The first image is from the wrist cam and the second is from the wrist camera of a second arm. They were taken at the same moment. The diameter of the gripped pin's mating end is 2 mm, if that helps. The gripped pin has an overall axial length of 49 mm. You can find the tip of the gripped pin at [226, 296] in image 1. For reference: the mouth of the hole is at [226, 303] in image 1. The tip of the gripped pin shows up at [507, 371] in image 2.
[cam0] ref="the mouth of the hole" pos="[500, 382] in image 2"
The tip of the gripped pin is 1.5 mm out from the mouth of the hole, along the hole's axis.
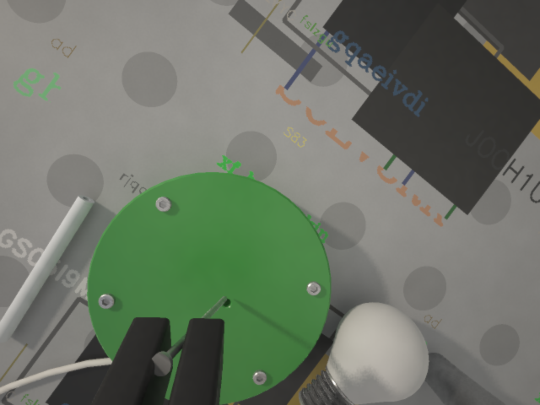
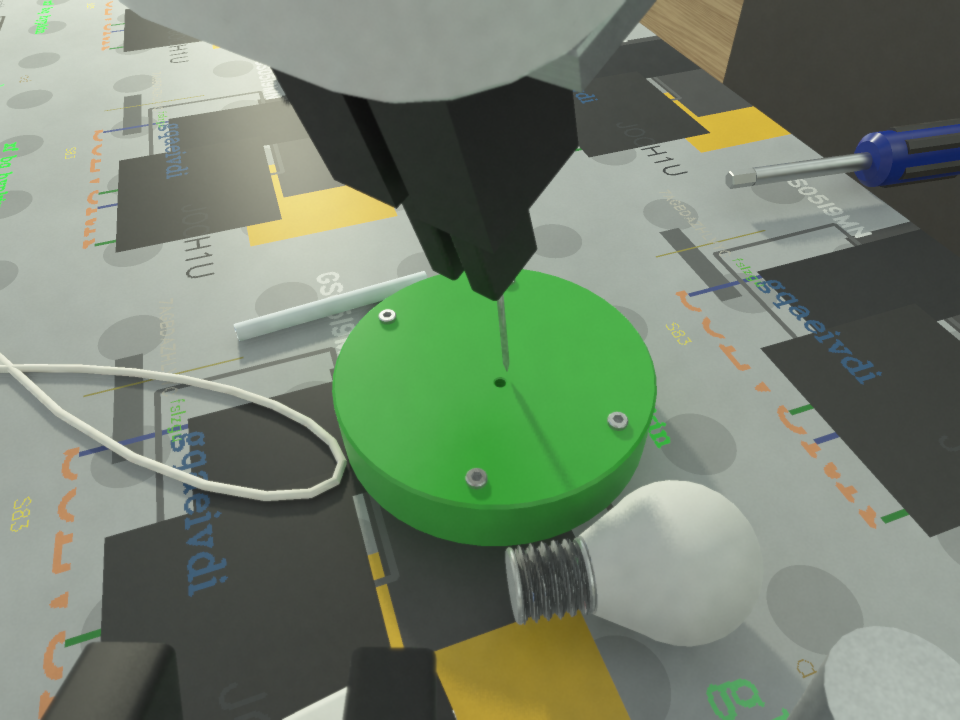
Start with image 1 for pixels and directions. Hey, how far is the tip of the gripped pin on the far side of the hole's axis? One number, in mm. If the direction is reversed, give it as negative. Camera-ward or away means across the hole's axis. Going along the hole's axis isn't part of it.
-3.3
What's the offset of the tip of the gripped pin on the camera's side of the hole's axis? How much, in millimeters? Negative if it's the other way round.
3.3
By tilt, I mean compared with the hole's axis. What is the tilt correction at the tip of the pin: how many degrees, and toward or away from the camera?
7° toward the camera
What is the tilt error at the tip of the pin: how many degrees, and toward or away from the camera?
7° away from the camera
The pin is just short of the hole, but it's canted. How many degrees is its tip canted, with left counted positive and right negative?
-13°
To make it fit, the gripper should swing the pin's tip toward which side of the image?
Left
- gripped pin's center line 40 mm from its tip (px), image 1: [180, 344]
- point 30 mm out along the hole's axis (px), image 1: [219, 352]
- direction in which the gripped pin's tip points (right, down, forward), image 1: [0.11, 0.06, 0.99]
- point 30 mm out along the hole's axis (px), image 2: [501, 301]
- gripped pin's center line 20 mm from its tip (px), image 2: [501, 309]
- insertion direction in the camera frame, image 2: [0.01, 0.68, 0.73]
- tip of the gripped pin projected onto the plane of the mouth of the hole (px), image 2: [507, 375]
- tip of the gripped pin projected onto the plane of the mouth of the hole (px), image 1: [226, 294]
